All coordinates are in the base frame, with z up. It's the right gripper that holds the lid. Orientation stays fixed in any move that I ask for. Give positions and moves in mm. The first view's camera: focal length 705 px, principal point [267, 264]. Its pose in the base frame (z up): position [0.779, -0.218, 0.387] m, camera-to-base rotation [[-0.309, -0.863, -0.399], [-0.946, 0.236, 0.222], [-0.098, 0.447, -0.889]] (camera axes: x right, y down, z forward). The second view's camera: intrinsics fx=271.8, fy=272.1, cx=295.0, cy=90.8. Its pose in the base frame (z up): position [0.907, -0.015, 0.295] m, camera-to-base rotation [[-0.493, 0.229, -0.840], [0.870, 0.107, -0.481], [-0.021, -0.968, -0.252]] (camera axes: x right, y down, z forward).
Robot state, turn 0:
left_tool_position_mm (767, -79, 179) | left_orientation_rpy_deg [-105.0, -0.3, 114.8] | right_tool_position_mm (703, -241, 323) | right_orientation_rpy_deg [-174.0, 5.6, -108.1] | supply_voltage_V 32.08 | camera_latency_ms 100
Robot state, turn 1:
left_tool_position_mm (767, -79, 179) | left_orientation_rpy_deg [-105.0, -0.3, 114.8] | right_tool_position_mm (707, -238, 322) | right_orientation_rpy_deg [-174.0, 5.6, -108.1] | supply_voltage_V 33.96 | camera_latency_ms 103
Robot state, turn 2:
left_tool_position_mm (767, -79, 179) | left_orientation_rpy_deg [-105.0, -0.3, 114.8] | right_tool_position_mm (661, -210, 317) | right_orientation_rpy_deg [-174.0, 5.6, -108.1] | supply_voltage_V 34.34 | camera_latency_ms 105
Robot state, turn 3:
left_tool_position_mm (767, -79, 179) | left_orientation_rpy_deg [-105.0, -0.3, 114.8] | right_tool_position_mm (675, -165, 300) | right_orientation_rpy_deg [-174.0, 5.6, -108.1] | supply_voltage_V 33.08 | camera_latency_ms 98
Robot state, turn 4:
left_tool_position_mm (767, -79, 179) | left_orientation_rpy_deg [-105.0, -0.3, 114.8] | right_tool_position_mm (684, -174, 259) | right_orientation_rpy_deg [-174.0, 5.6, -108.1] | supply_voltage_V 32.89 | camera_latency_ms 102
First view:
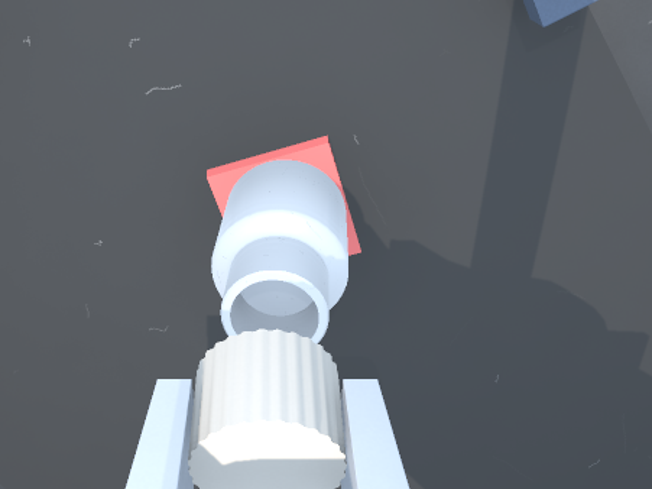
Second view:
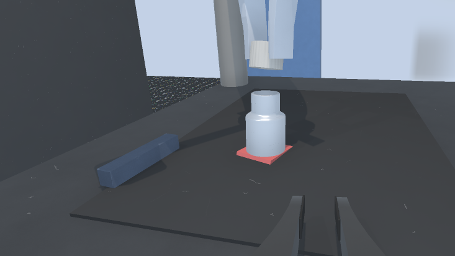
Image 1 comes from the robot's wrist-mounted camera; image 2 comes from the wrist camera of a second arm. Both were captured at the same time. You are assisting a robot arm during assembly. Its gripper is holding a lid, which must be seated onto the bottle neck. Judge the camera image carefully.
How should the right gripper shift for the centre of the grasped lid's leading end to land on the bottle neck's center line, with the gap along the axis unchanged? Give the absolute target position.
(684, -174, 259)

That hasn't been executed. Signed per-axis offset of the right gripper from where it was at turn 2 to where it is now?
(23, 36, -58)

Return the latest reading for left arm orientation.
[-105.0, -0.3, 114.8]
